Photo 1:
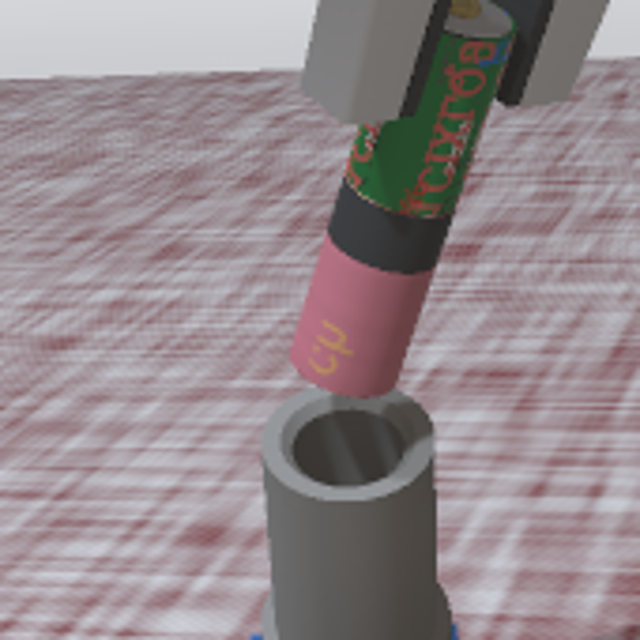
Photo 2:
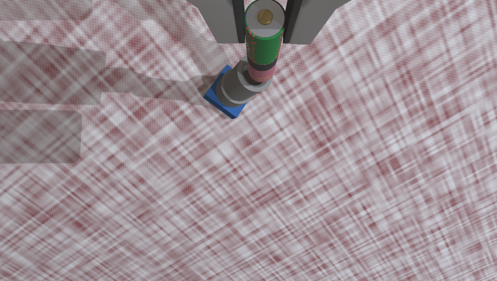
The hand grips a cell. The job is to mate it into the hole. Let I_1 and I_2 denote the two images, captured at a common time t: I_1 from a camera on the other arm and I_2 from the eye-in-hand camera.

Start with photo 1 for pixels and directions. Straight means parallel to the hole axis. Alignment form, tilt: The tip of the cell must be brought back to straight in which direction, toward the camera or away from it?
The tip must be brought back 10.8° away from the camera.
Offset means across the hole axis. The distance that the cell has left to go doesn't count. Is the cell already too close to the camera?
No
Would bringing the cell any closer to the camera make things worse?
No
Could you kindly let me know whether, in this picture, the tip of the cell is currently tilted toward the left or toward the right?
The tip is tilted toward the left.
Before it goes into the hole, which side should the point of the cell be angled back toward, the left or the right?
It should be angled back toward the right.
